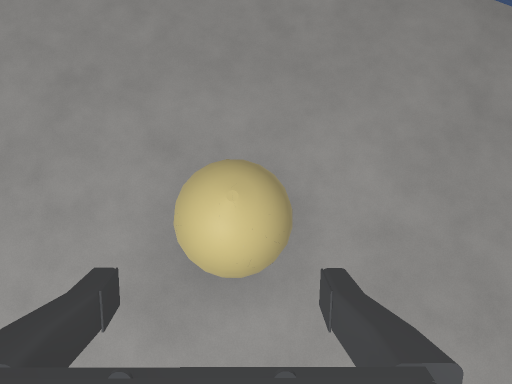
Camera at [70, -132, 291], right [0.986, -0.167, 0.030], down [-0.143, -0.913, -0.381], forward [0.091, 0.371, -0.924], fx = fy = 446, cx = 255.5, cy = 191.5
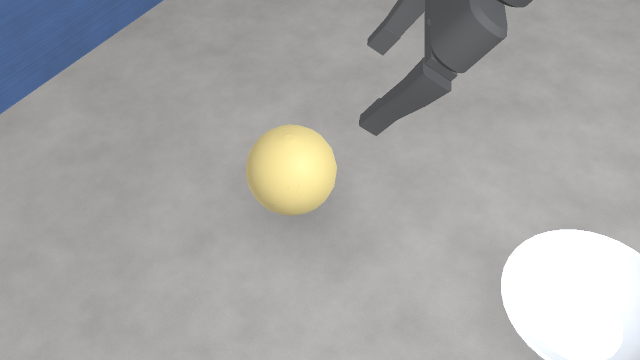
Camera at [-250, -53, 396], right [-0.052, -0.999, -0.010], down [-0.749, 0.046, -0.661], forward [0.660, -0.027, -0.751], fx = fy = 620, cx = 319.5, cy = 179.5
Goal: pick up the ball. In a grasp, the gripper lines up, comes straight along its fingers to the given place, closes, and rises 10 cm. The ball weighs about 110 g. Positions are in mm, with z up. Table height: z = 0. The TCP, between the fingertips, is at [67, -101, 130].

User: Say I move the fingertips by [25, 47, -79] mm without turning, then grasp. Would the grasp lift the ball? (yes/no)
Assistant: no

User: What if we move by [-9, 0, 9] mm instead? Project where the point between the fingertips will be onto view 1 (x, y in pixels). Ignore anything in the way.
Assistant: [191, 285]

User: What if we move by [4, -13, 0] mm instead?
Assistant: [236, 320]

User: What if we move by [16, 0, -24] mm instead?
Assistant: [261, 290]

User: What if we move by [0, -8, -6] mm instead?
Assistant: [223, 310]

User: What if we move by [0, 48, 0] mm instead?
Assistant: [203, 167]

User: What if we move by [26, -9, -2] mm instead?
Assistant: [294, 300]

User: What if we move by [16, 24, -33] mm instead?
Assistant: [250, 241]
